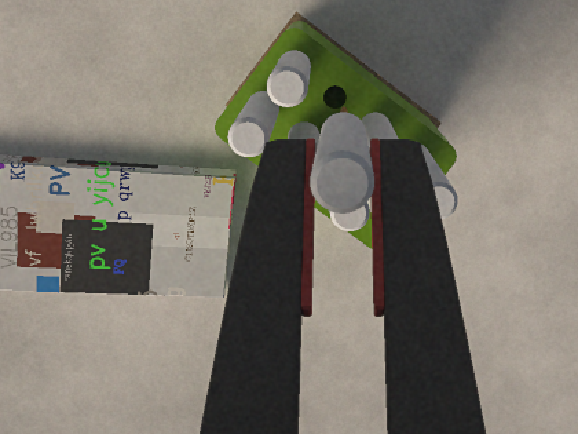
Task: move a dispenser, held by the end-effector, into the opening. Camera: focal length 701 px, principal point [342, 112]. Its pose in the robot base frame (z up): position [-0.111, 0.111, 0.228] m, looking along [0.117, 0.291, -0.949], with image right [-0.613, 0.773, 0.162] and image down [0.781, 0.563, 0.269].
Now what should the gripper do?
Tilt the dispenser's tail end 2° right and 2° down in the image, pivoting on its tip. Shift the dispenser 2 mm left and 1 mm up in the image. Then push it straight in.
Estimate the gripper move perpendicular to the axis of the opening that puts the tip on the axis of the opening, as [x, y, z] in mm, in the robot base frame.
[0.9, -2.0, -0.3]
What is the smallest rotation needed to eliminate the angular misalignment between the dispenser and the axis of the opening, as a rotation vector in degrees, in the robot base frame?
[-3, 1, 0]
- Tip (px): [343, 108]
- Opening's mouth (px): [335, 97]
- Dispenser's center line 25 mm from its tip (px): [343, 121]
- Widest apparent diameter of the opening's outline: 23 px
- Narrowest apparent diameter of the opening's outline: 23 px
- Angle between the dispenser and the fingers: 49°
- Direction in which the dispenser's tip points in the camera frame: [0.00, -0.13, 0.99]
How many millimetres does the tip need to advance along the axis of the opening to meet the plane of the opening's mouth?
Hard to tell when looking along the axis: about 14 to 36 mm. A look from the side would help.
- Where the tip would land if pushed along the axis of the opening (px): [341, 98]
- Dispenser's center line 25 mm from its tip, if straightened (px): [347, 125]
